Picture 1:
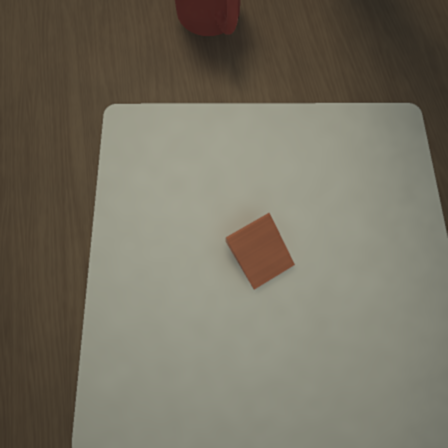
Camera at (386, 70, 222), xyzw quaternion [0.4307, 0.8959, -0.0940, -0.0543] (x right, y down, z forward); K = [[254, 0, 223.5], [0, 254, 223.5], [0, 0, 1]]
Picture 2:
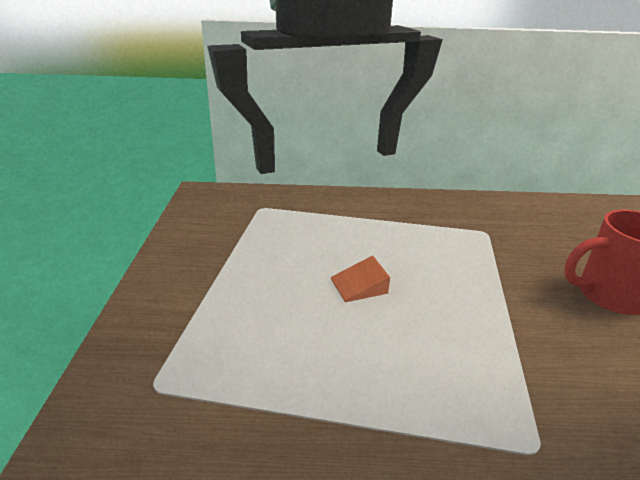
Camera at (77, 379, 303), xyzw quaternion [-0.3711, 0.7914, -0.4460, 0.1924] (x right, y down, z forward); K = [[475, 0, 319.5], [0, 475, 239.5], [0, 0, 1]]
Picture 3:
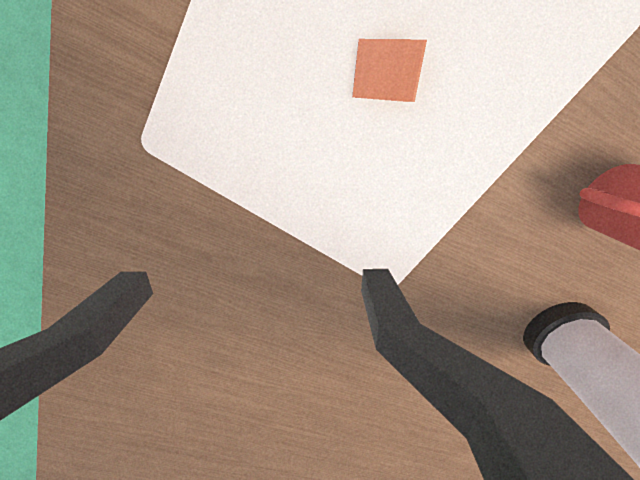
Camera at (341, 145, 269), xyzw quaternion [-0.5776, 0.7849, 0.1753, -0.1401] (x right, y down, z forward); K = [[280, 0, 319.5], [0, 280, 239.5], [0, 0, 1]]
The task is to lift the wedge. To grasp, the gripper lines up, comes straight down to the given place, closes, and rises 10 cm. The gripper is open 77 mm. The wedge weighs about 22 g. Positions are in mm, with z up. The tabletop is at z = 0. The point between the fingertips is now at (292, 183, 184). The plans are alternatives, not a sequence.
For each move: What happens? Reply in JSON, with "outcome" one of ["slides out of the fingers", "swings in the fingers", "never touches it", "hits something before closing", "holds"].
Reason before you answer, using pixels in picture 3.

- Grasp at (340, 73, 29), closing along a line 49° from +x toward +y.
Open fingertips: (361, 47) and (450, 96)
Their height above the table: 29 mm
Way in: clear.
Between the pads: nothing. They close 8 mm short of it.
Answer: {"outcome": "never touches it"}

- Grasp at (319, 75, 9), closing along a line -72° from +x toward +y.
Open fingertips: (362, 132) and (443, 73)
Their height above the table: 9 mm
Way in: clear.
The fingers overlap it by 12 mm from their tips.
They meet a corner or a slope.
That's too steep for friction to hold.
Answer: {"outcome": "slides out of the fingers"}
